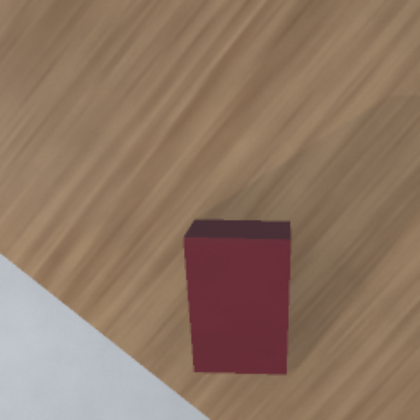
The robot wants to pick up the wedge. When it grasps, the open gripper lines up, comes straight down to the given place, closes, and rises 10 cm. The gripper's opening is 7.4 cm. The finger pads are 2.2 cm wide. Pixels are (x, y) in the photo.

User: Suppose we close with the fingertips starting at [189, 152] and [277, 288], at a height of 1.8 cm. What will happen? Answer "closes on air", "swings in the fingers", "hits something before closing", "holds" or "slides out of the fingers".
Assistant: hits something before closing
